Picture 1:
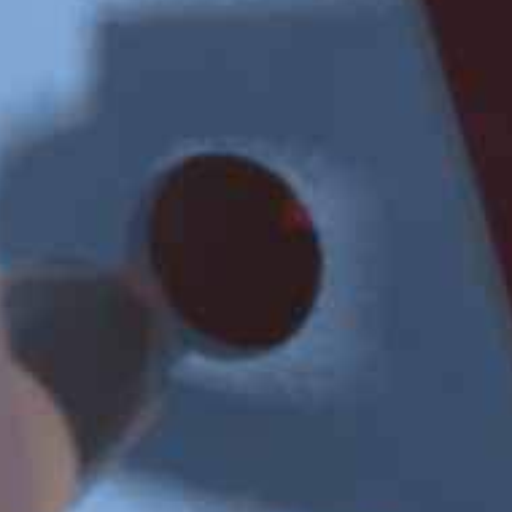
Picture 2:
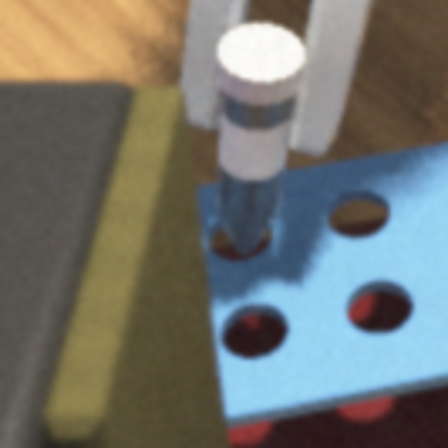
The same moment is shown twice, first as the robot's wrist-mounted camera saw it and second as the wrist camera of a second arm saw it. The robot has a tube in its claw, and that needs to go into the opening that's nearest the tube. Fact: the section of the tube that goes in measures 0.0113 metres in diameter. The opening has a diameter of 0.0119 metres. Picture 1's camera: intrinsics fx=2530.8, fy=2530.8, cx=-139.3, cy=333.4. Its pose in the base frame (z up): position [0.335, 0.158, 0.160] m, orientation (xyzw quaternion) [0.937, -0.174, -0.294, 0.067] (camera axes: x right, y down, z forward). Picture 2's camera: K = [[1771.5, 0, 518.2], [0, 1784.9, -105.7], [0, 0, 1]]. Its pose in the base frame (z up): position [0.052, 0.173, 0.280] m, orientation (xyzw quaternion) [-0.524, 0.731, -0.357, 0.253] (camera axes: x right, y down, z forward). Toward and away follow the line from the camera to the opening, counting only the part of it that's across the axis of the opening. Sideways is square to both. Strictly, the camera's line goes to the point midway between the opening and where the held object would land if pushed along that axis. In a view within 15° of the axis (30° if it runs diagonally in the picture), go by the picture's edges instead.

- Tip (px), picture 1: (140, 288)
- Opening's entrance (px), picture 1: (222, 257)
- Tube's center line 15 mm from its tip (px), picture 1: (30, 392)
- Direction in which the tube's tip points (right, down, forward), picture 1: [0.46, -0.37, 0.81]
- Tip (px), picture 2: (244, 248)
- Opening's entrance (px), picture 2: (239, 235)
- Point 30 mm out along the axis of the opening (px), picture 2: (223, 116)
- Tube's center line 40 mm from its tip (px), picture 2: (259, 78)
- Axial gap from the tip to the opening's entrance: 1.6 mm
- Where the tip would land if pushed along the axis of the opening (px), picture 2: (245, 254)
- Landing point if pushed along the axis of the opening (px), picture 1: (152, 282)

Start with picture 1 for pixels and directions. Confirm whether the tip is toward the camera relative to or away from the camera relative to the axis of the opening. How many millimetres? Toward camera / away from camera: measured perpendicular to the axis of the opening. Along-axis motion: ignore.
Away, 4.6 mm

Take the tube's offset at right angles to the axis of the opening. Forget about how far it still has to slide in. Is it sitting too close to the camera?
No

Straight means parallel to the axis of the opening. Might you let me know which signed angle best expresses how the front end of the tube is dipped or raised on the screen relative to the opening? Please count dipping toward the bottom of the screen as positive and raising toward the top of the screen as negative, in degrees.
-9°

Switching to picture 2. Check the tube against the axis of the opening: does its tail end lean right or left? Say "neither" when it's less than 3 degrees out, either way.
Right
